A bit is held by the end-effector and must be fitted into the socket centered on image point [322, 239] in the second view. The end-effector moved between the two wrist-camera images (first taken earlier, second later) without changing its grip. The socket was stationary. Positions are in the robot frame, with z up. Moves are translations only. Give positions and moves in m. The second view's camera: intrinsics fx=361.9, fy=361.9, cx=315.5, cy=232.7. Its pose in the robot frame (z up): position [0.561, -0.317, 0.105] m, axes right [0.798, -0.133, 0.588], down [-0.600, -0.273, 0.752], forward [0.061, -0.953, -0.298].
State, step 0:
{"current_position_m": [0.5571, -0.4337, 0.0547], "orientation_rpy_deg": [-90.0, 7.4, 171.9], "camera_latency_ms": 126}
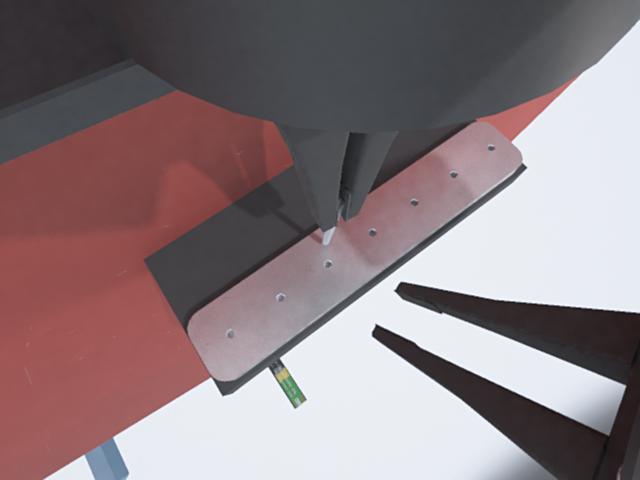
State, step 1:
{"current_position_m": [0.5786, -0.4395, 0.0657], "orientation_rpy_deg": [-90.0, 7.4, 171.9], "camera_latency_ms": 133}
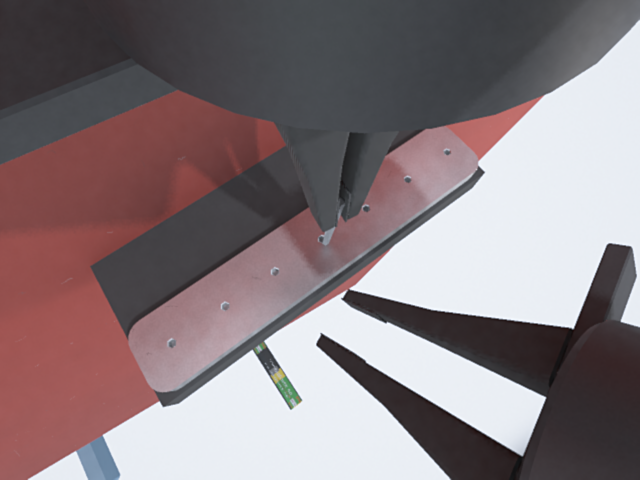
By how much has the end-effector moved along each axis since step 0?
[0.0215, -0.0058, 0.0110]
